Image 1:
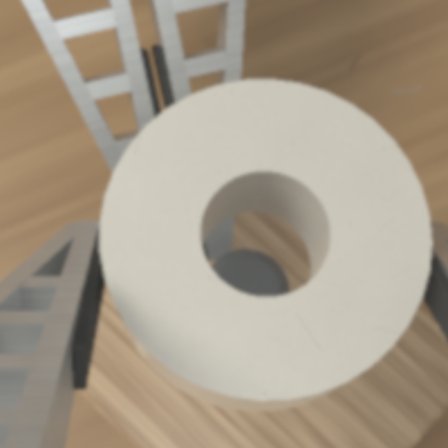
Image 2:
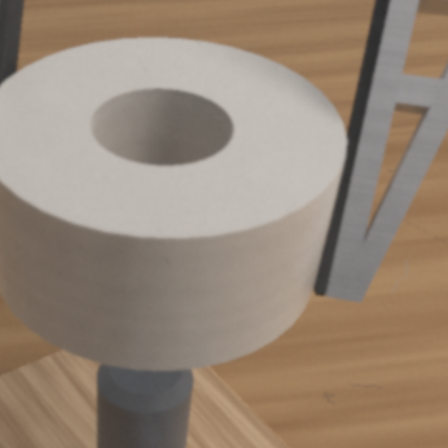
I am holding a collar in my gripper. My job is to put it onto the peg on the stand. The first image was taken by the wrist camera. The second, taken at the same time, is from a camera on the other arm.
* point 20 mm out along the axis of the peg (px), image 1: (255, 263)
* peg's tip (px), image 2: (145, 368)
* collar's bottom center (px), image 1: (254, 266)
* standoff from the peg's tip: 21 mm
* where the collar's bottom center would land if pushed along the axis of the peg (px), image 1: (245, 291)
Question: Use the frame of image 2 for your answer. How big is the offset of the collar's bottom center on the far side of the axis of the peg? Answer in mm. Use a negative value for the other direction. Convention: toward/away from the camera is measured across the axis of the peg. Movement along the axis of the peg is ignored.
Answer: 0
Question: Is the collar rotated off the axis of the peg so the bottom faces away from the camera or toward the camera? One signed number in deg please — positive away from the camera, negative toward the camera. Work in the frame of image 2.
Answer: 0
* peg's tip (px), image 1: (247, 288)
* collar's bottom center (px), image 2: (153, 259)
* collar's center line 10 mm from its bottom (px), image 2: (157, 196)
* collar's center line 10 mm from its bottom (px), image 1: (259, 250)
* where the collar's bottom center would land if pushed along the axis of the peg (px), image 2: (147, 366)
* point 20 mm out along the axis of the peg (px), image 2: (151, 264)
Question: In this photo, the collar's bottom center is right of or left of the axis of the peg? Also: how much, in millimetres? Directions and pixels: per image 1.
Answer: 0 mm
